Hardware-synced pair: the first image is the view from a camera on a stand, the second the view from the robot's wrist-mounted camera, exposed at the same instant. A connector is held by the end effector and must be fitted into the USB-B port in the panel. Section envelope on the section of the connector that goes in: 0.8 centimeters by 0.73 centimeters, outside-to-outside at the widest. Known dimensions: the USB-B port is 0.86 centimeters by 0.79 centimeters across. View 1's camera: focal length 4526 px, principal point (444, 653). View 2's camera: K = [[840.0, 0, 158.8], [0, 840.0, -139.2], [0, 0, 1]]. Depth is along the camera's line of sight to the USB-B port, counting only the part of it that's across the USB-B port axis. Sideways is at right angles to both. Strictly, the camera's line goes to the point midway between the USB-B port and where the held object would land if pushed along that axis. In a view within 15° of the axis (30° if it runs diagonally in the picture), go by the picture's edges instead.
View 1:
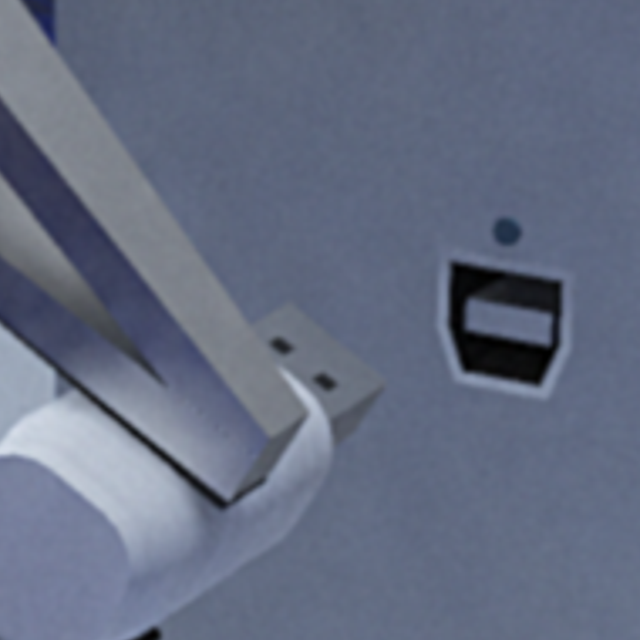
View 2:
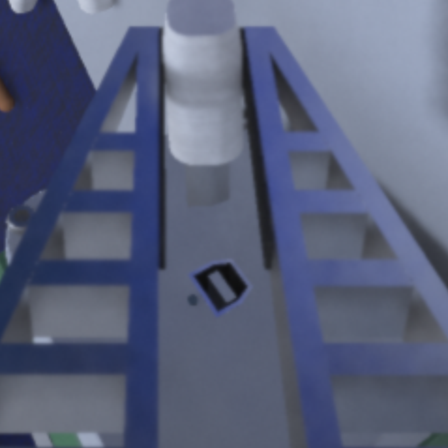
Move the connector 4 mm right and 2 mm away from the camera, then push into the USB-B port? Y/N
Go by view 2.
No. Swing the connector's rear end 4° right, pivoting on its tip. Roll it 31° counterclockwise, as seen from its rear end. Then make that move, and slide it straight in.
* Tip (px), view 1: (311, 384)
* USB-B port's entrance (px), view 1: (503, 325)
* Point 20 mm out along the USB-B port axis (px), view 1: (372, 408)
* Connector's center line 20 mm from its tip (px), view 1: (172, 470)
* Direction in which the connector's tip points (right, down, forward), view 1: [0.38, -0.31, 0.87]
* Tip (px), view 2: (207, 188)
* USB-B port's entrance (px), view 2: (222, 284)
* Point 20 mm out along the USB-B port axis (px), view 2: (227, 214)
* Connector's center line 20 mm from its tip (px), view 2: (204, 100)
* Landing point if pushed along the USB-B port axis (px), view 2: (202, 293)
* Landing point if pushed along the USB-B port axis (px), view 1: (510, 264)
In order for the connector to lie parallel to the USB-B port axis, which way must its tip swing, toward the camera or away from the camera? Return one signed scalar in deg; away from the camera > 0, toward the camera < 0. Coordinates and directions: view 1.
-4
